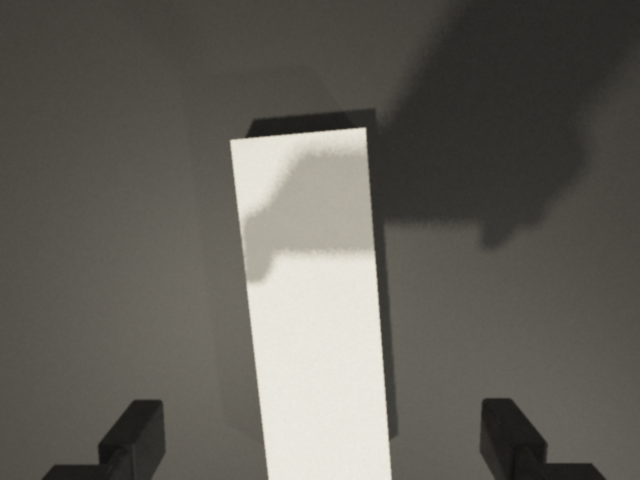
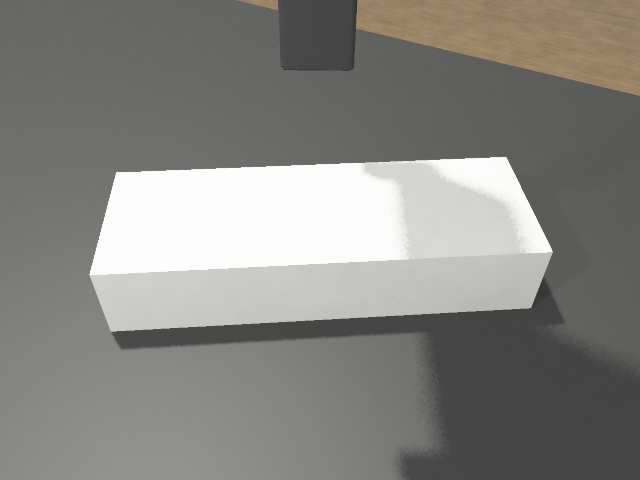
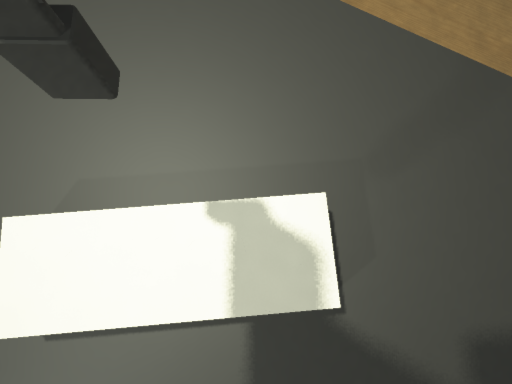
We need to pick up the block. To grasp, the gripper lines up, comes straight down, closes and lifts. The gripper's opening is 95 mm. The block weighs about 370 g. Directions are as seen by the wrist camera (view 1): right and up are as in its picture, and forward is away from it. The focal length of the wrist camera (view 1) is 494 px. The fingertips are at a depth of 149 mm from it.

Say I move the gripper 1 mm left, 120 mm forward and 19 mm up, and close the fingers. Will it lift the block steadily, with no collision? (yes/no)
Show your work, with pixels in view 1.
Open fingertips: (231, 308) and (406, 307)
Their height above the table: 13 mm
Way in: clear.
The fingers overlap it by 23 mm from their tips.
Width at the pads: 65 mm
Once gripped, the pads press on it about 5° from head-on.
Weight: about 370 g
Center of mass: (315, 310), 1 mm horizontally from the middle of where it's gripped
The pads can hold that.
Answer: yes
